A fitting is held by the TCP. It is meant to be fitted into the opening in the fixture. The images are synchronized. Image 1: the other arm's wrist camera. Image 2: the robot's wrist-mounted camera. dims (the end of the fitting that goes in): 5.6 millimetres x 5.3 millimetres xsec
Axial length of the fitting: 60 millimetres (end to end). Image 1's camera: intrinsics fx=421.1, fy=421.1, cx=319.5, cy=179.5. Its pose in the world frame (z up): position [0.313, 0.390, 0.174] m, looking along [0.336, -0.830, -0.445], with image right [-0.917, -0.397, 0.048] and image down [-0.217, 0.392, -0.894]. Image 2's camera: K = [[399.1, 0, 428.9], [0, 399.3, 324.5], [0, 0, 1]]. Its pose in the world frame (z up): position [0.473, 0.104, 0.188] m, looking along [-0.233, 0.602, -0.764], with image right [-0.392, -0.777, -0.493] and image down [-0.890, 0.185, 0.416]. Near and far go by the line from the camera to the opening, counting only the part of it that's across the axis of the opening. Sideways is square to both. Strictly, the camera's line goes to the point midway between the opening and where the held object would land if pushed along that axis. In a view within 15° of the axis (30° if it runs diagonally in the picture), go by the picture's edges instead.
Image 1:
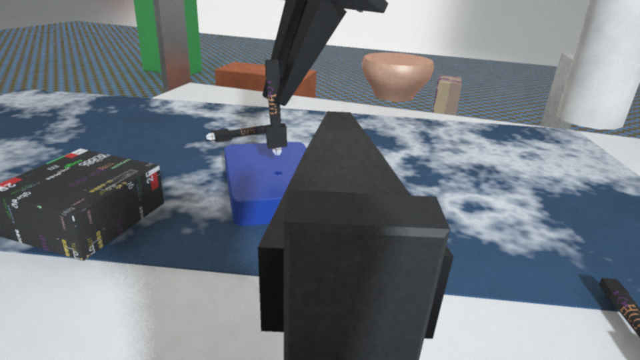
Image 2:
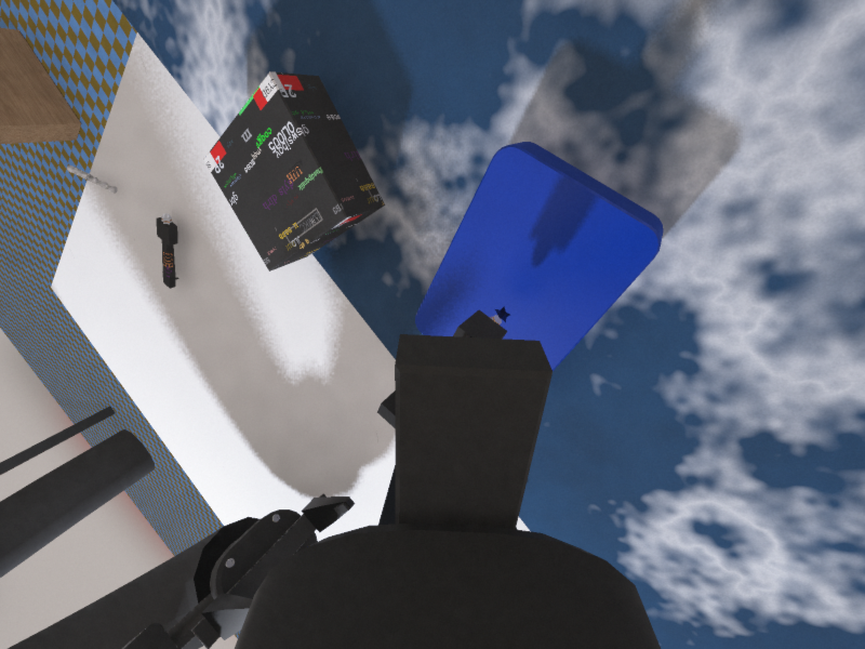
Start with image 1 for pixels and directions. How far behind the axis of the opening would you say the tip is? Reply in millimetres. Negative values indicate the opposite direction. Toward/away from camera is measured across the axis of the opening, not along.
4.2
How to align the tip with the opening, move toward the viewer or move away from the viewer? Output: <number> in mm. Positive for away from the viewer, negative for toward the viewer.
-4.2
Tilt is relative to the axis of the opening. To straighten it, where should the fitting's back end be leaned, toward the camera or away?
It should be leaned away from the camera.
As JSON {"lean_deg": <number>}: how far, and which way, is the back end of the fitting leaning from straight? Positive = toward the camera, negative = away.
{"lean_deg": 4}
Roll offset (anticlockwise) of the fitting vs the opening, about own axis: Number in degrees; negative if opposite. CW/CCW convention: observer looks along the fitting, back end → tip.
1
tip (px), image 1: (277, 154)
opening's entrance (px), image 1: (278, 173)
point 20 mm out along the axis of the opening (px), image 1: (278, 144)
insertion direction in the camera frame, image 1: [-0.05, 0.89, 0.45]
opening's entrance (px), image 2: (502, 314)
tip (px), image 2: (497, 318)
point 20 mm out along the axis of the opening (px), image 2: (481, 337)
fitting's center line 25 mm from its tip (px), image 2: (461, 351)
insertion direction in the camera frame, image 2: [0.49, -0.42, 0.76]
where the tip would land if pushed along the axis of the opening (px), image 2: (508, 306)
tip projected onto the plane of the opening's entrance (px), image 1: (277, 170)
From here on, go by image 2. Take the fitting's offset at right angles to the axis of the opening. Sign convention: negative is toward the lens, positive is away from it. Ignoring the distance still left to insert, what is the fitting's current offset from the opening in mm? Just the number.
-4.2
